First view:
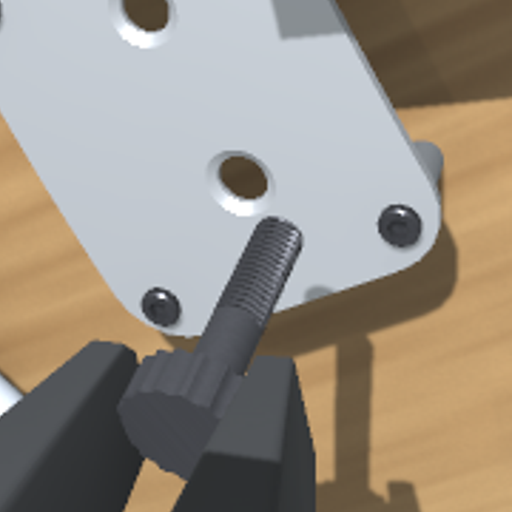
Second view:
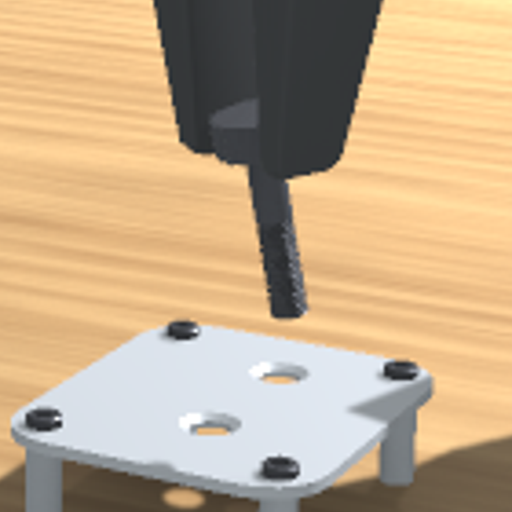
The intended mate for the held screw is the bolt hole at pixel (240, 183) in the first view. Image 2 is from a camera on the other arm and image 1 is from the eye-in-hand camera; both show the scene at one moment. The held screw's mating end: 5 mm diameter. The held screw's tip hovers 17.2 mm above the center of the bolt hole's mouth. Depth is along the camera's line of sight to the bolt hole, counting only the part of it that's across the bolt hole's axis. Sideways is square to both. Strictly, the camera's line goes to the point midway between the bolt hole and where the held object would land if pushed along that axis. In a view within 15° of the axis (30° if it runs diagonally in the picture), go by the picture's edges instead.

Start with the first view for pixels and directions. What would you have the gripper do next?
Tilt the held screw's rear end 11 degrees towards the camera, pivoting on its tip. Move the held screw 6.2 mm left and 9.0 mm away from the camera. Then push it straight in.

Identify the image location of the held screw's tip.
x=280, y=234

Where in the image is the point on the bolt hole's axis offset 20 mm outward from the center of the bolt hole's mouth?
x=183, y=278

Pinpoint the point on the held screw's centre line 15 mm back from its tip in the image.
x=229, y=340

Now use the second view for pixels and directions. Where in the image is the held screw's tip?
x=290, y=313

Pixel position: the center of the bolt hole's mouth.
x=210, y=423

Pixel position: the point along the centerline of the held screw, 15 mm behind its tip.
x=271, y=203

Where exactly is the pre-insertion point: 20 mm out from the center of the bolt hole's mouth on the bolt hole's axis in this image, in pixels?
x=213, y=278

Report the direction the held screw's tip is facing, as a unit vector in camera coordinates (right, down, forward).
[0.17, 0.94, 0.30]

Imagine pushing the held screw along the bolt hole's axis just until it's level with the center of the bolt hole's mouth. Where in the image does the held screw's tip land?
x=285, y=439

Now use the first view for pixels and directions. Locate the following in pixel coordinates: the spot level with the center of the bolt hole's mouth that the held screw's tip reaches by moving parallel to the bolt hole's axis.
x=321, y=153
